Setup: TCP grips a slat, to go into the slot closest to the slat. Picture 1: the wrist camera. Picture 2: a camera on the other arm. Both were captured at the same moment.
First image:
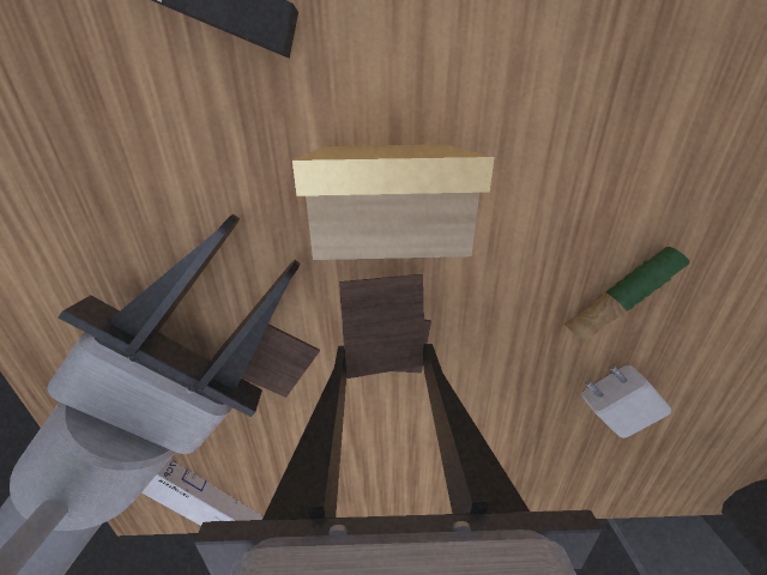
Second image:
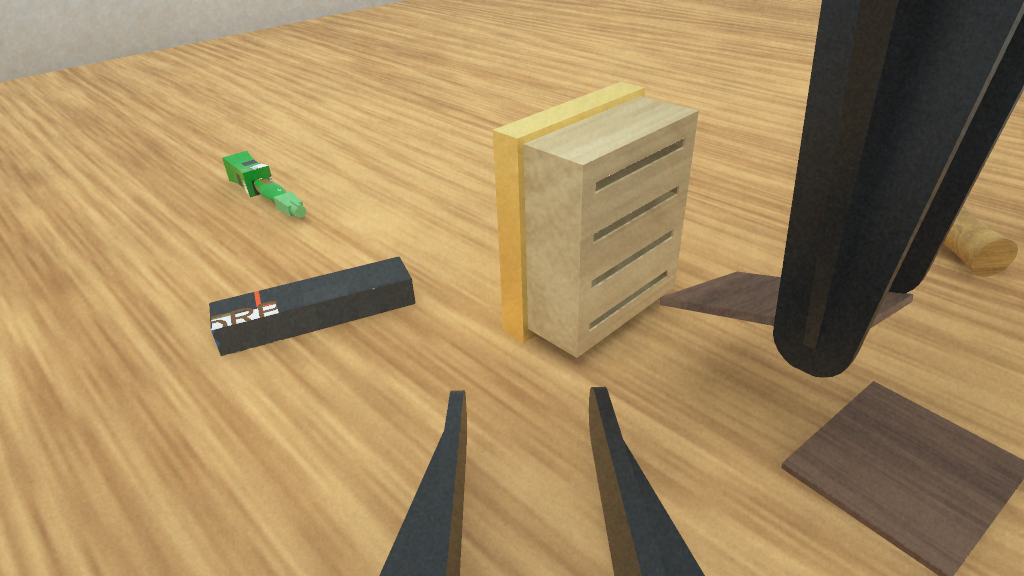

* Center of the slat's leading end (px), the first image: (382, 277)
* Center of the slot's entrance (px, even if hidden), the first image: (386, 225)
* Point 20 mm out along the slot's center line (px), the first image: (386, 263)
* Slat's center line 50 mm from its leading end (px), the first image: (386, 367)
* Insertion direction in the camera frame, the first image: [-0.02, -0.89, -0.46]
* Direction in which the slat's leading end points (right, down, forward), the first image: [-0.05, -0.98, -0.20]
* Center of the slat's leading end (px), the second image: (700, 286)
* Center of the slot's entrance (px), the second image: (634, 257)
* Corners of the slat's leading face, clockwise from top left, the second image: (659, 297), (736, 271), (735, 278), (659, 304)
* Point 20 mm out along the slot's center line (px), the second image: (685, 280)
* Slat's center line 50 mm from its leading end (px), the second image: (876, 313)
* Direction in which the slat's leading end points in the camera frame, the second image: [-0.68, -0.14, 0.72]
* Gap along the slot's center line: 26.9 mm
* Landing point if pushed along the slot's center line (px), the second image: (630, 256)
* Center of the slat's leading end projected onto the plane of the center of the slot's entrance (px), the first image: (381, 226)
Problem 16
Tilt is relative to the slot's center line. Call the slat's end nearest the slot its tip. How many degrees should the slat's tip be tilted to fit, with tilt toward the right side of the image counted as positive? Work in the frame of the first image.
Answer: 2°
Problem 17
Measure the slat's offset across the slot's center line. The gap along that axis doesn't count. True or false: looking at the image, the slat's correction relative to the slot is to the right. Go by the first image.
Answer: True
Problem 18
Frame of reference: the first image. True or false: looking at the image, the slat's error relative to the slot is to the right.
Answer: False
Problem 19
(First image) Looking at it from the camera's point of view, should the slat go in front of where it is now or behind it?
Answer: behind
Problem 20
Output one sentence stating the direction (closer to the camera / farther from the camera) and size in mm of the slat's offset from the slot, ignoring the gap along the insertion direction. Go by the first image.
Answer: The slat is 2.0 mm closer to the camera.
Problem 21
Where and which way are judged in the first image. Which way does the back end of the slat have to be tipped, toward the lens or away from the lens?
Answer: Away from the lens
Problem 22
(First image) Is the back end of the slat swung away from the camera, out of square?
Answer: No
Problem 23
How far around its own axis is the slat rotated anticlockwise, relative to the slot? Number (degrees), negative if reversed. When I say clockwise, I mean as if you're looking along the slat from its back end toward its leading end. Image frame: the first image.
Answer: -15
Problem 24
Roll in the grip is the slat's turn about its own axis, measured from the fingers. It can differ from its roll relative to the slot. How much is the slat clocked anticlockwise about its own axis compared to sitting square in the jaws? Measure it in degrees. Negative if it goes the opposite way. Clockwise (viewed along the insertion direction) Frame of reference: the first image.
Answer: -15
